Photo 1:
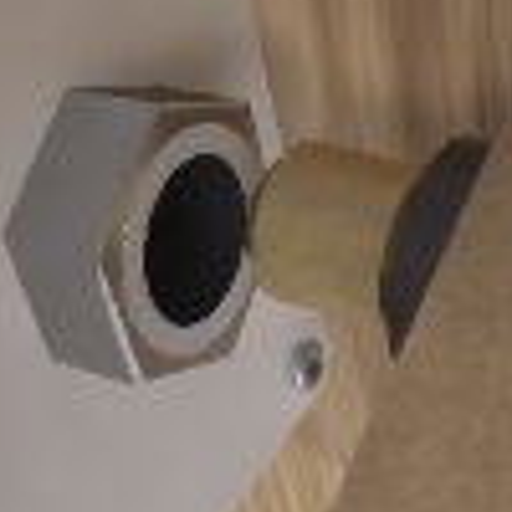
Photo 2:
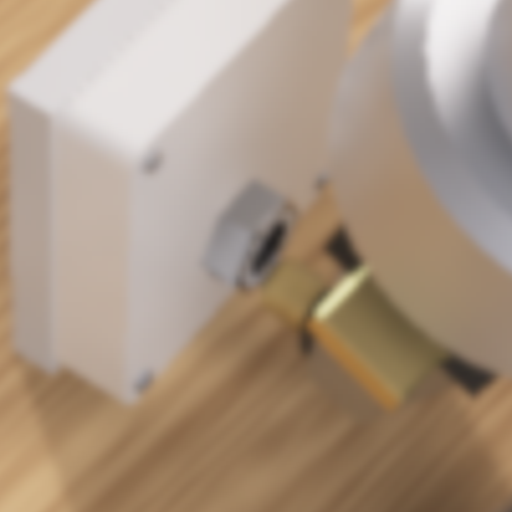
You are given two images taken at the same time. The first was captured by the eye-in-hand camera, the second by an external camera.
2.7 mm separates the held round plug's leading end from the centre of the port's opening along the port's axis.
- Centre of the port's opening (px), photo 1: (197, 240)
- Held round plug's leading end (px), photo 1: (275, 214)
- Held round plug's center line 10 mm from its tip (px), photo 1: (391, 245)
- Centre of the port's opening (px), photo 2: (268, 247)
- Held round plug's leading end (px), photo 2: (273, 277)
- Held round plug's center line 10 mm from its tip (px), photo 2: (311, 304)
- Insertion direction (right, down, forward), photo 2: [-0.82, -0.45, 0.35]
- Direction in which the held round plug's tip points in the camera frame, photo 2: [-0.77, -0.50, 0.39]
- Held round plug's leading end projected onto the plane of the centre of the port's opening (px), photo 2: (262, 271)
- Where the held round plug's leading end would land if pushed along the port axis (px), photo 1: (246, 208)
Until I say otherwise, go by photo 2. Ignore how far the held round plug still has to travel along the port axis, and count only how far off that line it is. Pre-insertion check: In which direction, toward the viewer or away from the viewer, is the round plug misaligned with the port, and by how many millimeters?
Away from the viewer, 4.4 mm
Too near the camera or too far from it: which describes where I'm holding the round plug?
Too far from it.
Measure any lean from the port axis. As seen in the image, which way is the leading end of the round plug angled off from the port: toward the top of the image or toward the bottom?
top
